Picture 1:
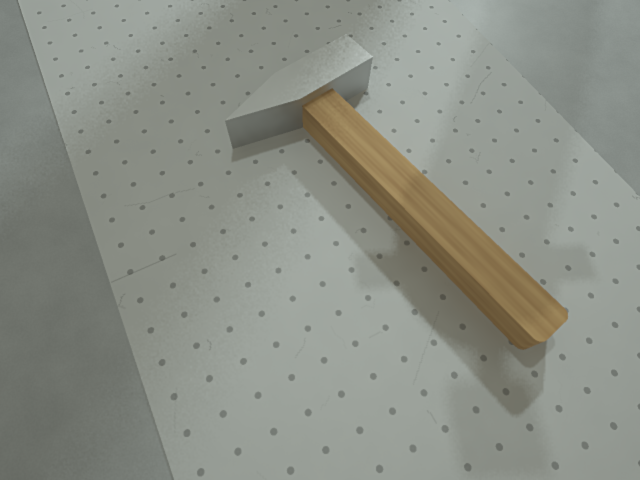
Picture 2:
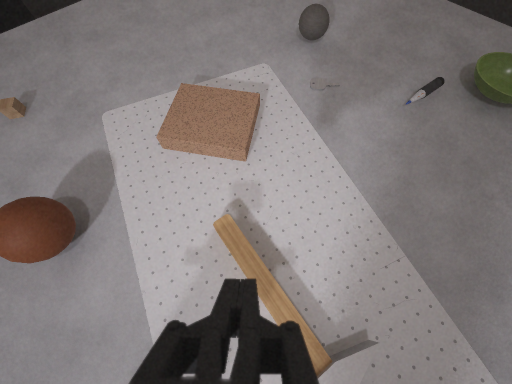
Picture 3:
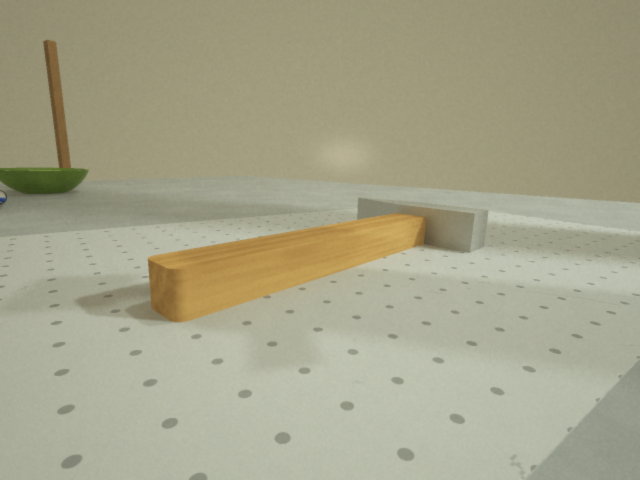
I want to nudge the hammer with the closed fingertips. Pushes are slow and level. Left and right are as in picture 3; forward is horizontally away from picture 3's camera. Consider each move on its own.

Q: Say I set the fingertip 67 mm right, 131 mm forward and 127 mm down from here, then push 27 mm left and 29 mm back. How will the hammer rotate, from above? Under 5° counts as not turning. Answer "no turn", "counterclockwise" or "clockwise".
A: counterclockwise

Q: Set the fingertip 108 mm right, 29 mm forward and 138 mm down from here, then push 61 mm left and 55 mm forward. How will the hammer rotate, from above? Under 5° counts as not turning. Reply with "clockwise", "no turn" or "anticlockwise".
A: no turn

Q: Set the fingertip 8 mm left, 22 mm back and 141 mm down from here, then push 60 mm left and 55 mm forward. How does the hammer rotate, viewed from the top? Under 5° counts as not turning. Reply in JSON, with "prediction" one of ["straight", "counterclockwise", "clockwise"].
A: {"prediction": "clockwise"}
